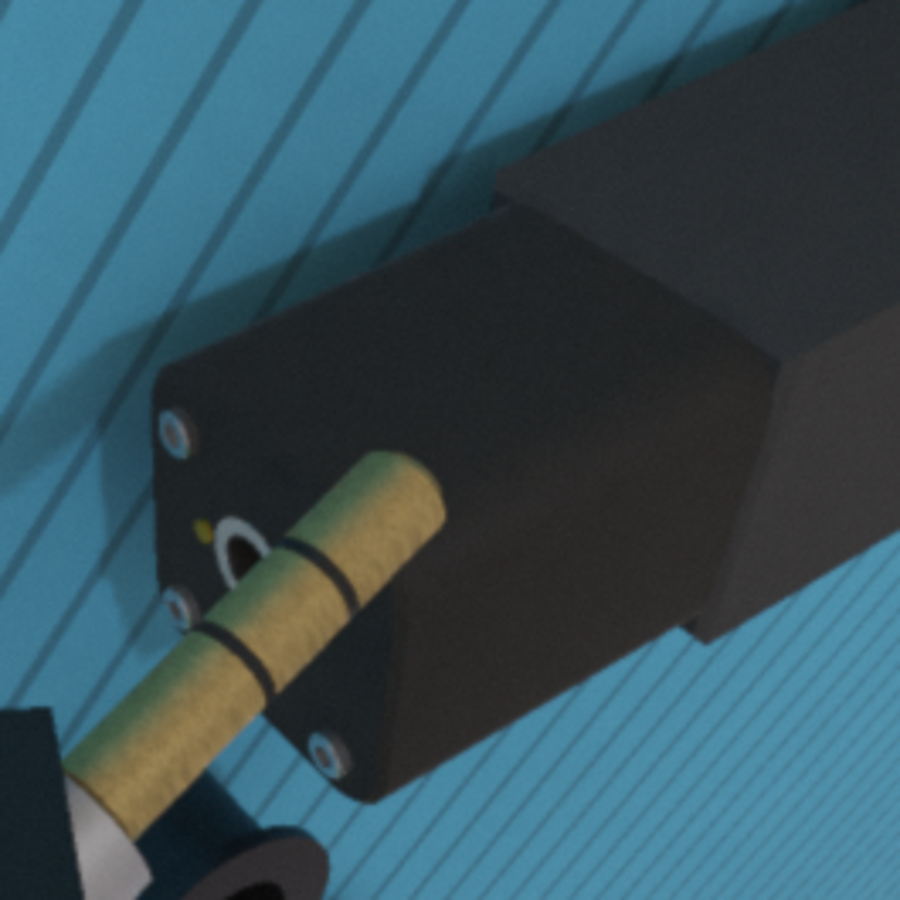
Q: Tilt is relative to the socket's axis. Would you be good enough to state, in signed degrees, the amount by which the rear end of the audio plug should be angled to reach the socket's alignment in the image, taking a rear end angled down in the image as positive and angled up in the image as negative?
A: -16°
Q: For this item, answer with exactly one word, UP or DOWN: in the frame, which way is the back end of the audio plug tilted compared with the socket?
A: DOWN
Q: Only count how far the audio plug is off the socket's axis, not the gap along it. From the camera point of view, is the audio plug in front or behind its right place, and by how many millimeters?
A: In front, 30.1 mm
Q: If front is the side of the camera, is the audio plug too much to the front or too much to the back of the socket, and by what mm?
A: Too much to the front, 30.1 mm.
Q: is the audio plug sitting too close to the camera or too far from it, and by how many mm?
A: too close to the camera, 30.1 mm
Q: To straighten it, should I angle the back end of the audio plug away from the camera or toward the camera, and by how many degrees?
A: Toward the camera, 3 degrees
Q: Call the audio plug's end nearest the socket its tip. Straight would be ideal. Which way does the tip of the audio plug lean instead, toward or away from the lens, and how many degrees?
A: Toward the lens, 3°
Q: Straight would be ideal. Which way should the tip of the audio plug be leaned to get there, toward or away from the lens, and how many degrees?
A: Away from the lens, 3°
